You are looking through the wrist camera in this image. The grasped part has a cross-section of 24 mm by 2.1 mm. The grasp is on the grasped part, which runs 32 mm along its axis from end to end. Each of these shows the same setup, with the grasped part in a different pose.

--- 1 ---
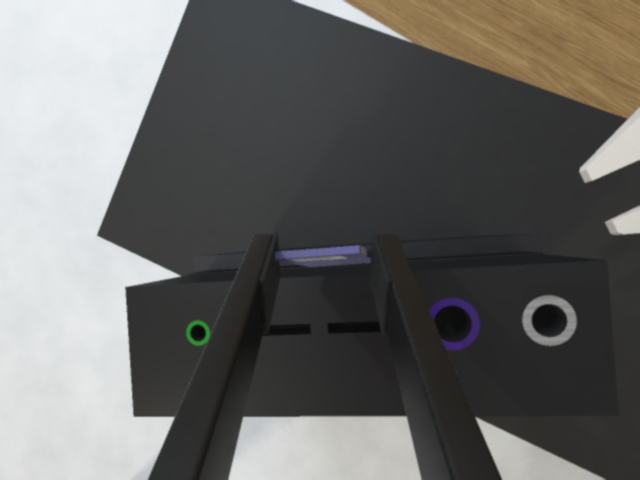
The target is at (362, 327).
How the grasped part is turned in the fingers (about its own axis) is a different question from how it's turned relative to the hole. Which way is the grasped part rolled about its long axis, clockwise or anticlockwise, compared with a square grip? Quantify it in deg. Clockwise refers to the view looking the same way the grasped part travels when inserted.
anticlockwise, 3 deg
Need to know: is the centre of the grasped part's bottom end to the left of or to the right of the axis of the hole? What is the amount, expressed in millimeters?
left, 5.7 mm
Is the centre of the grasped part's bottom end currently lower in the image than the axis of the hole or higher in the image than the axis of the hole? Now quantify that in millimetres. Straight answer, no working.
higher, 25.2 mm
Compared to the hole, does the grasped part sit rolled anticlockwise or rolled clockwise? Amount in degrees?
0 deg
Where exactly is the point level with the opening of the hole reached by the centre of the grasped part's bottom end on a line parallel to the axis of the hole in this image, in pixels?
(346, 259)

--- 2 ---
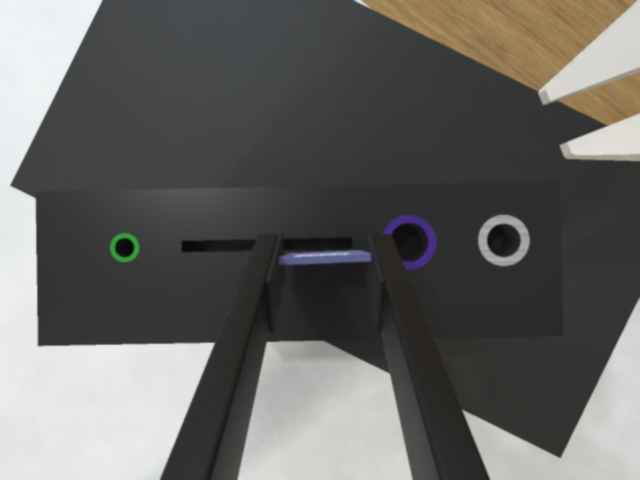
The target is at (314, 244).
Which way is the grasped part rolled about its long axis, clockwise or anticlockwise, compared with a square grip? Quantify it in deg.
anticlockwise, 2 deg
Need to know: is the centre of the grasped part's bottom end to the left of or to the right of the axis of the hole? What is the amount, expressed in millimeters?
right, 3.7 mm
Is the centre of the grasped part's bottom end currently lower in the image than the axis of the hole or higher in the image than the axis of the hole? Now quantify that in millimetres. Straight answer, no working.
lower, 3.7 mm
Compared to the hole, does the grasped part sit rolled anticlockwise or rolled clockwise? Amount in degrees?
anticlockwise, 1 deg
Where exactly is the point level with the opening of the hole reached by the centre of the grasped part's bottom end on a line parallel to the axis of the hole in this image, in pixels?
(324, 254)

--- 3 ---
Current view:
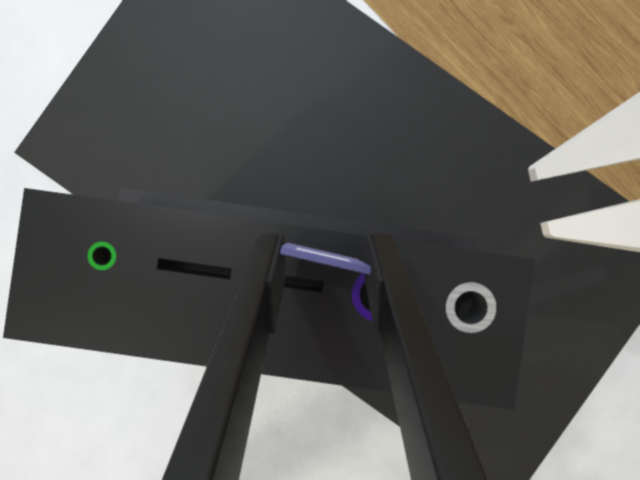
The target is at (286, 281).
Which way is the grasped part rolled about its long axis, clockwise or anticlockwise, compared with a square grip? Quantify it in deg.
clockwise, 13 deg
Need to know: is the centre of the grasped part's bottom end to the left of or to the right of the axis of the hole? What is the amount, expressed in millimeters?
right, 12.2 mm
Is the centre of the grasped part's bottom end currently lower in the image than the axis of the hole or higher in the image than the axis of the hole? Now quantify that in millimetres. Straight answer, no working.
higher, 9.8 mm
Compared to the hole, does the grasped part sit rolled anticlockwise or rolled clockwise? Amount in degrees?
clockwise, 5 deg
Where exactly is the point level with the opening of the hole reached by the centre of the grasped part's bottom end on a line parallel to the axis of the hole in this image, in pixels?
(321, 253)

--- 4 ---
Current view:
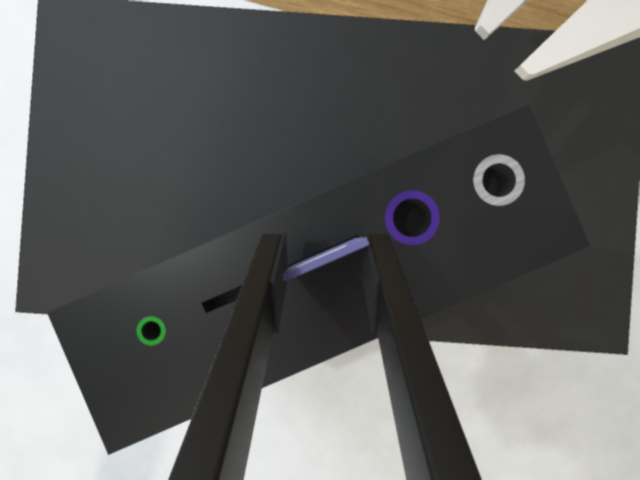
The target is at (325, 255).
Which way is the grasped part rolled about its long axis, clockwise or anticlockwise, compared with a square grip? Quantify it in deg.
anticlockwise, 23 deg
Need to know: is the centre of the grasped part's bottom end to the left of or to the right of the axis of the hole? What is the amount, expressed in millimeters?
left, 0.1 mm
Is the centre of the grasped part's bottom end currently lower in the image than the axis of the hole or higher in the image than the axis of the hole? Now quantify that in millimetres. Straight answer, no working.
higher, 0.2 mm
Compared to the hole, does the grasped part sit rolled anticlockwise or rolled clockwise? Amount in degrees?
0 deg
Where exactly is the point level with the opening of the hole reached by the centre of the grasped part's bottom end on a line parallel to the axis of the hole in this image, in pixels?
(325, 254)

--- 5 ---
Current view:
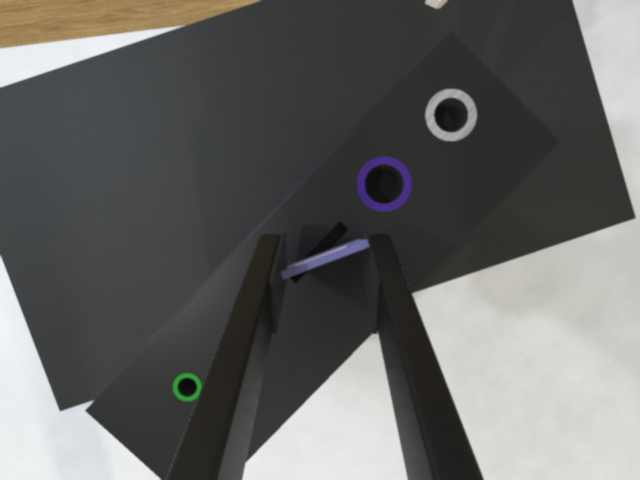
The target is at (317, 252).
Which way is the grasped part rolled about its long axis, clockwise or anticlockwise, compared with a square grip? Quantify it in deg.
anticlockwise, 21 deg
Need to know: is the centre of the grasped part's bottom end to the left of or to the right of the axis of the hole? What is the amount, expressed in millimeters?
right, 2.4 mm
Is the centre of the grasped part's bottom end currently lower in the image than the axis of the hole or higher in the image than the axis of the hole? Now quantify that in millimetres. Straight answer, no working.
lower, 0.8 mm
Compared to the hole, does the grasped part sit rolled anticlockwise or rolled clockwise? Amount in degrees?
clockwise, 25 deg
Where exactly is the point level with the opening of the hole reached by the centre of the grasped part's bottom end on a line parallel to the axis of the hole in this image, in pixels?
(325, 254)

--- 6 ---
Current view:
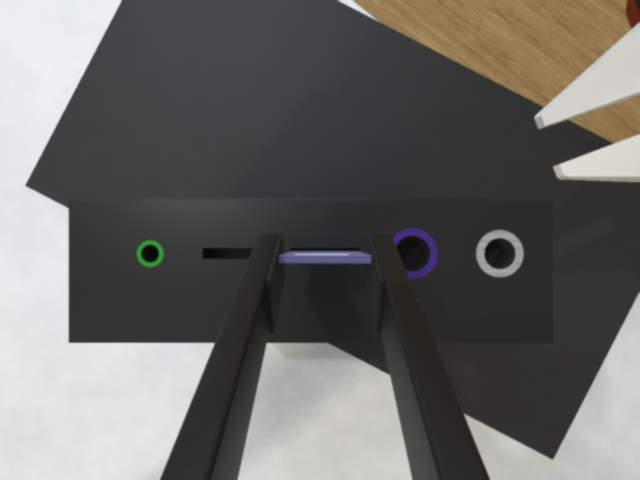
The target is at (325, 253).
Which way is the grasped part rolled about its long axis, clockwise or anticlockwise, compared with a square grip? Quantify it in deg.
0 deg
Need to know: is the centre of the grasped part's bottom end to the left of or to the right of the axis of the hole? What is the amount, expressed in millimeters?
0.0 mm
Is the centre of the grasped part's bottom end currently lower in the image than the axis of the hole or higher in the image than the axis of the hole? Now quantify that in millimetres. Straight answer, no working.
0.0 mm
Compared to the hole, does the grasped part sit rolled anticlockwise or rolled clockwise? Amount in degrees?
0 deg
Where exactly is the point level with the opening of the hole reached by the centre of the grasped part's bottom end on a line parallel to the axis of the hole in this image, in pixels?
(325, 253)

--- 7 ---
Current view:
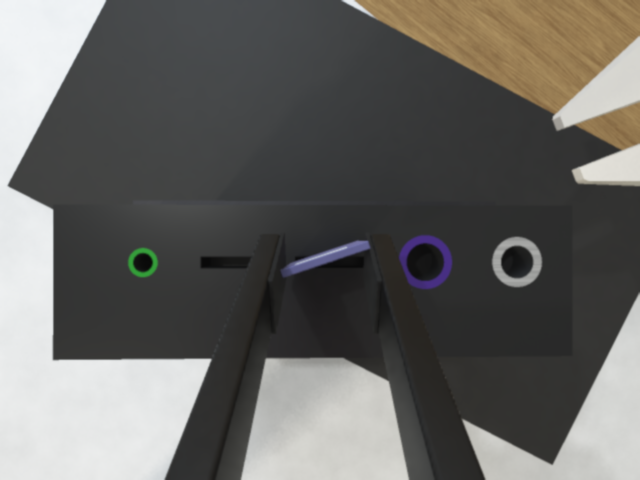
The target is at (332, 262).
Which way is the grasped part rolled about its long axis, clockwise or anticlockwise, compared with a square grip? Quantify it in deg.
anticlockwise, 19 deg
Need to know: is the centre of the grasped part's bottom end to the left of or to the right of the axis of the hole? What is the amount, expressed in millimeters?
left, 2.6 mm
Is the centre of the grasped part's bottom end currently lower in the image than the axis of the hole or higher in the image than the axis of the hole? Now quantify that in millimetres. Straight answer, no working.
higher, 2.7 mm
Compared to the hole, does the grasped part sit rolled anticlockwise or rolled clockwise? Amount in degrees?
anticlockwise, 19 deg
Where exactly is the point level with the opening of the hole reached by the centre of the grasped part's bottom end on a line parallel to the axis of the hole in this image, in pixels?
(325, 254)

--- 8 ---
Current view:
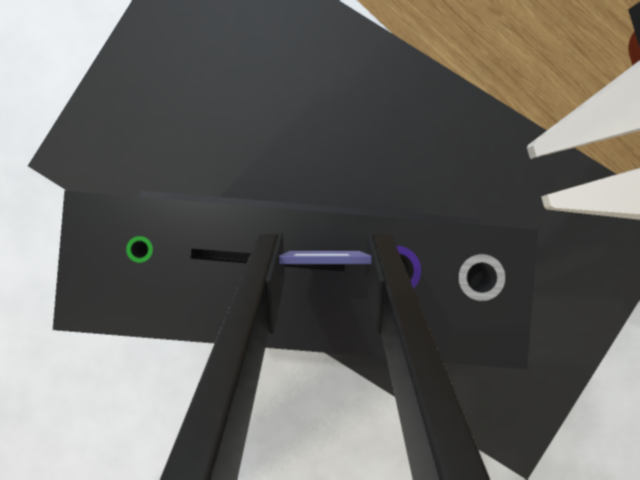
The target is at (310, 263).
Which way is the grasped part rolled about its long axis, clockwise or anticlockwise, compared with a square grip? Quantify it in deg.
0 deg
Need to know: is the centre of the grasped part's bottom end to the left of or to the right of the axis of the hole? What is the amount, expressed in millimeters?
right, 5.3 mm
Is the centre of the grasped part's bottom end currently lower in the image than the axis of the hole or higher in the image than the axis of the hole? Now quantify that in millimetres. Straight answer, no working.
higher, 4.0 mm
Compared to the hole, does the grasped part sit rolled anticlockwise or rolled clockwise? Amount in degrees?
anticlockwise, 5 deg
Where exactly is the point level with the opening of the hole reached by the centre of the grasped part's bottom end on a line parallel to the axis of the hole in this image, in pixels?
(324, 252)
